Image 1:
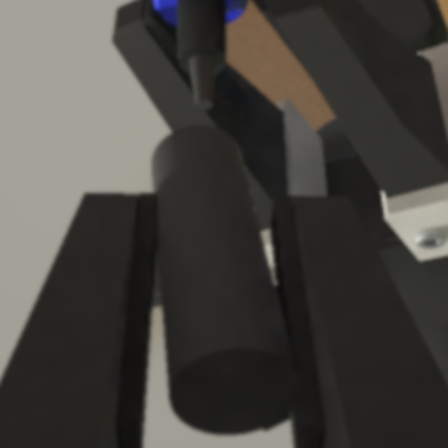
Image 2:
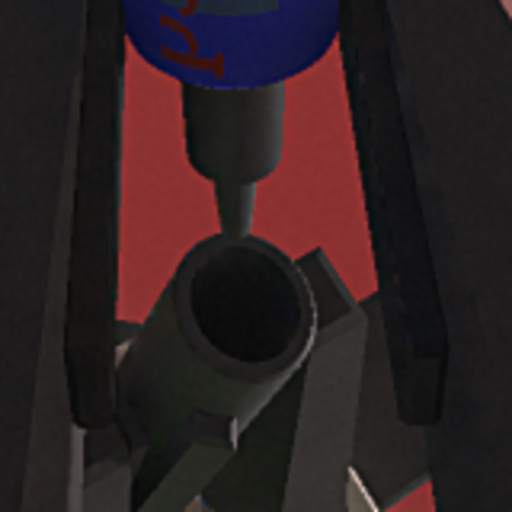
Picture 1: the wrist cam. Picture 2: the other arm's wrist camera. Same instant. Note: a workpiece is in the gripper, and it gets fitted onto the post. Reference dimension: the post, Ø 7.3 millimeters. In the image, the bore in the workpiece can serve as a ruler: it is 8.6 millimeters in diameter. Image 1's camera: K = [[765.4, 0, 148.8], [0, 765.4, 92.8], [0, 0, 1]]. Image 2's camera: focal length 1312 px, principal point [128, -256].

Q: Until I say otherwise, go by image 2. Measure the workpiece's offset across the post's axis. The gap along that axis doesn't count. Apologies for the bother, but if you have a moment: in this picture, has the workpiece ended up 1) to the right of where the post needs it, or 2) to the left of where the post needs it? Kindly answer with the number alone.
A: 1
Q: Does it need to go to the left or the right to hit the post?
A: left
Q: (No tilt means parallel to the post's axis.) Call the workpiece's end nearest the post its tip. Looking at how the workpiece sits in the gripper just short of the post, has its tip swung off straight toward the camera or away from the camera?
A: Its tip has swung 18° toward the camera.
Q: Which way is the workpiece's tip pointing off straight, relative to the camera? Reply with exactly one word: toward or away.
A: toward
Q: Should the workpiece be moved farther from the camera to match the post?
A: No
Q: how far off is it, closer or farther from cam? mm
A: farther, 1.2 mm
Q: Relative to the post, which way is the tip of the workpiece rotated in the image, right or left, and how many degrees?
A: Right, 17 degrees
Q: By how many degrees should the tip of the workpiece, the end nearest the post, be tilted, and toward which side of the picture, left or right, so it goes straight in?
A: 17° to the left
